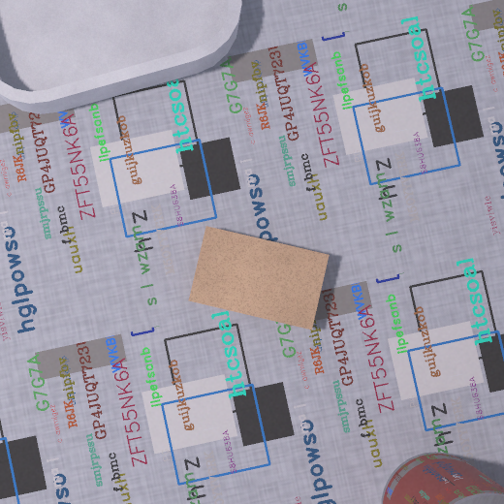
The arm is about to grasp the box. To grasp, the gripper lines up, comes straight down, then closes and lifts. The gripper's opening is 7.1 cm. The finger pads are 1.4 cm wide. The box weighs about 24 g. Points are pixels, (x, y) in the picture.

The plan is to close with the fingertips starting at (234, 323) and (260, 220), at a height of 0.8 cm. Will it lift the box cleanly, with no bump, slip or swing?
Yes.
